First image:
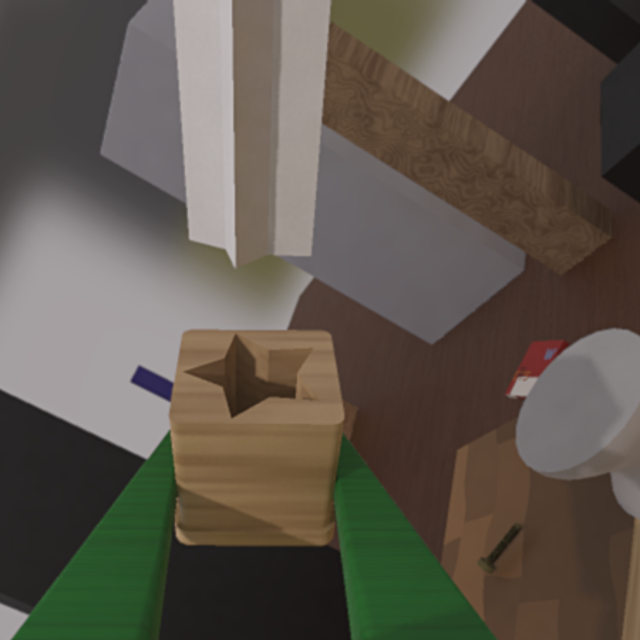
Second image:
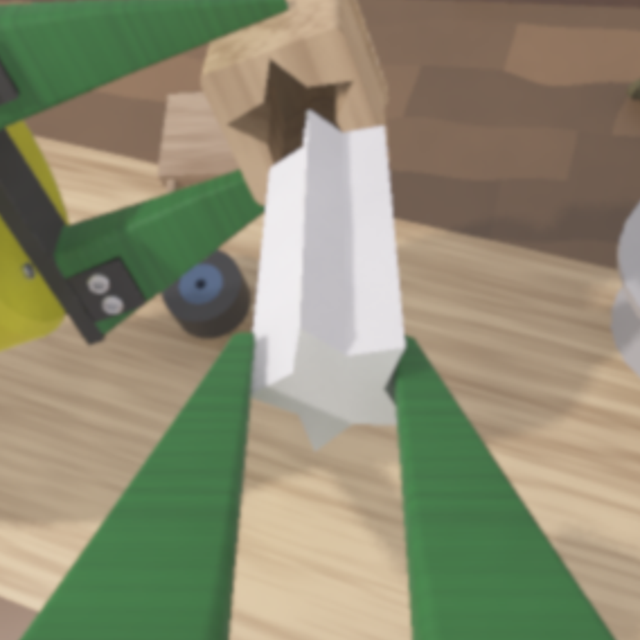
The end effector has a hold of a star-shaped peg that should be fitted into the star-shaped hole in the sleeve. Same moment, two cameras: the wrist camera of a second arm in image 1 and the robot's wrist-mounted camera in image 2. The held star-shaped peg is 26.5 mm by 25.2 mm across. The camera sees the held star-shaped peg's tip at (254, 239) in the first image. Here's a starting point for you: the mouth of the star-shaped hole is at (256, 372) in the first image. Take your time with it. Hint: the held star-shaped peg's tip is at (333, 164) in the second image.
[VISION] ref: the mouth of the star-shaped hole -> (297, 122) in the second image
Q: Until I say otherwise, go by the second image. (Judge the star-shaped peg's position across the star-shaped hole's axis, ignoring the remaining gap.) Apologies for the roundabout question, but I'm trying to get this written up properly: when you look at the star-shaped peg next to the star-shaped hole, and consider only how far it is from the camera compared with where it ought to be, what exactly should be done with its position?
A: Move it farther from the camera

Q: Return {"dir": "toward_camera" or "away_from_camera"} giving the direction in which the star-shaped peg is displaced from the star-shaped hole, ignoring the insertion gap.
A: {"dir": "toward_camera"}

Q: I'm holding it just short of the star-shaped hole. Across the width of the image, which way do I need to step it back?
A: To the left.

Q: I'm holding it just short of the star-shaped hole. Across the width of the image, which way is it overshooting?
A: To the right.

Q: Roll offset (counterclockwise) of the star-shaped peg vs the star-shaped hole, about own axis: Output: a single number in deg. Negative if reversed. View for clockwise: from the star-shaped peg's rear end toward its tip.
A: 2

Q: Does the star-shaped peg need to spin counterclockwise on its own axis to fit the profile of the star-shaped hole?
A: No
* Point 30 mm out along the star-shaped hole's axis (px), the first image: (258, 252)
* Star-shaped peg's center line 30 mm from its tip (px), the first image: (256, 81)
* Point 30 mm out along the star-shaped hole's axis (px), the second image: (293, 184)
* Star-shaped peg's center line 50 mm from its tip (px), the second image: (334, 302)
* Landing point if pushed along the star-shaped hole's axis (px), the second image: (333, 106)
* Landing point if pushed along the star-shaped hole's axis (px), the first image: (253, 348)

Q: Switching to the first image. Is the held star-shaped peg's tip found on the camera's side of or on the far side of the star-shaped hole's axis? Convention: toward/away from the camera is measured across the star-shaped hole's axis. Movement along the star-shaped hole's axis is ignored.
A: Far side

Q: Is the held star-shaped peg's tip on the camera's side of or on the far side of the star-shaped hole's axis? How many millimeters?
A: Far side, 9.7 mm

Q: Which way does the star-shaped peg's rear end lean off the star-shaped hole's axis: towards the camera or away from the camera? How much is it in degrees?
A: 0 degrees

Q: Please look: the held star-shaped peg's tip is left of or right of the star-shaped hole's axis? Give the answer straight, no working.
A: Left

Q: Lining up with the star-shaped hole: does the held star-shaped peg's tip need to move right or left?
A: Right
